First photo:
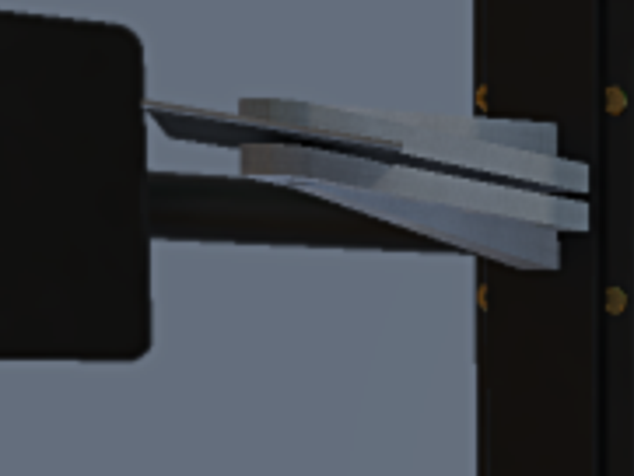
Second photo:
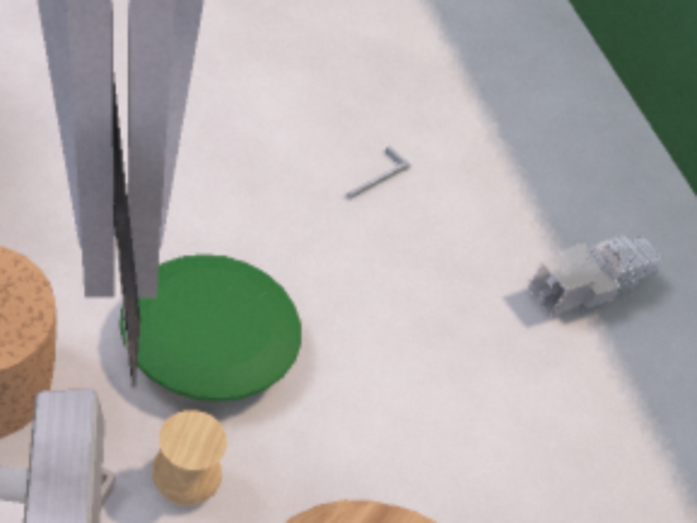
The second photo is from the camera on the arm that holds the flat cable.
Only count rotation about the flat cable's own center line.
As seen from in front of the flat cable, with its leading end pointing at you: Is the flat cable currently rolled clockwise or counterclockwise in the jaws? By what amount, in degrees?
6° clockwise

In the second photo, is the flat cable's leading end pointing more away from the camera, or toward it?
away

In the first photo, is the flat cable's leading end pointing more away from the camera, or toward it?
toward

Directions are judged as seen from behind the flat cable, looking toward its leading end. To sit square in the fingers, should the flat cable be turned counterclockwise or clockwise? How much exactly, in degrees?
6° clockwise
